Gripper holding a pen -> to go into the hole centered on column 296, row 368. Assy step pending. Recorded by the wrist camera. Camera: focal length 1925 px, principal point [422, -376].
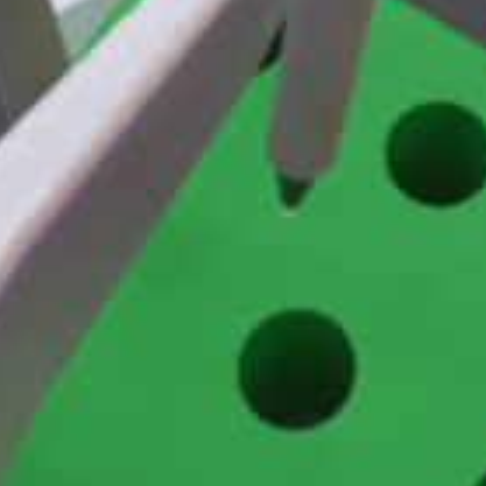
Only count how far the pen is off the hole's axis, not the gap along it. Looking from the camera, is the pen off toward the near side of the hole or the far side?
Far side
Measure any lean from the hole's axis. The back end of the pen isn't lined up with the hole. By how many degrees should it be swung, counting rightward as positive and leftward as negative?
-8.4°
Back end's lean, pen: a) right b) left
a
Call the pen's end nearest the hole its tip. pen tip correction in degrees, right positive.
8.4
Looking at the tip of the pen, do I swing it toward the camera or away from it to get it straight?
Away
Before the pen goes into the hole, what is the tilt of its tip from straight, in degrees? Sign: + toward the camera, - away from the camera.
+2.6°
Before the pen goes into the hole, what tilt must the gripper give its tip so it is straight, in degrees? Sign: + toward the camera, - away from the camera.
-2.6°
